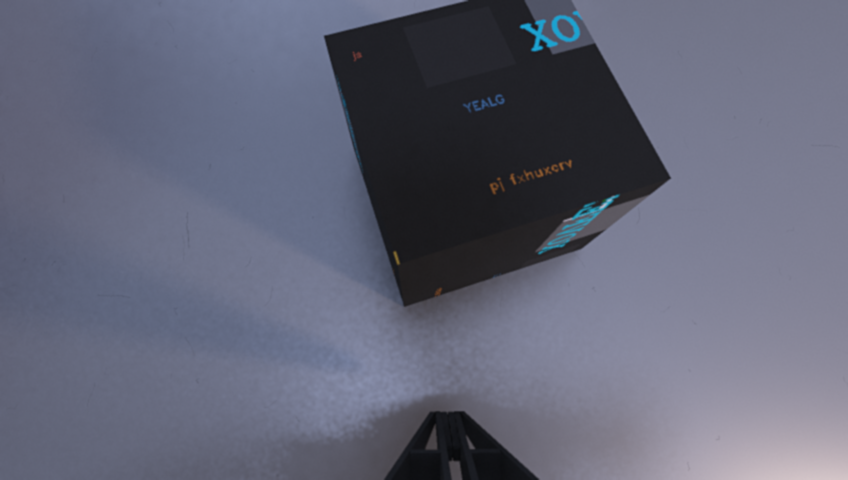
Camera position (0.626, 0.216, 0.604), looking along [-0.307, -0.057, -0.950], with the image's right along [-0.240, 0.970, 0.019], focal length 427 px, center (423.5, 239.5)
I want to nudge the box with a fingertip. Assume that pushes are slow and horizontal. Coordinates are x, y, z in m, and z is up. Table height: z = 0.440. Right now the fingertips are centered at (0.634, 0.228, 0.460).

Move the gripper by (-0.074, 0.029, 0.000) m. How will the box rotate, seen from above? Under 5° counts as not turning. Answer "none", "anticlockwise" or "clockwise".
anticlockwise

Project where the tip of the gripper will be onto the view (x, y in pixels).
(571, 225)

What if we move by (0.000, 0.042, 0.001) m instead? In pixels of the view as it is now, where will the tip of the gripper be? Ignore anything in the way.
(581, 453)

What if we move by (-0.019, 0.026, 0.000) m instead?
(537, 375)

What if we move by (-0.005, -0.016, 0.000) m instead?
(401, 389)
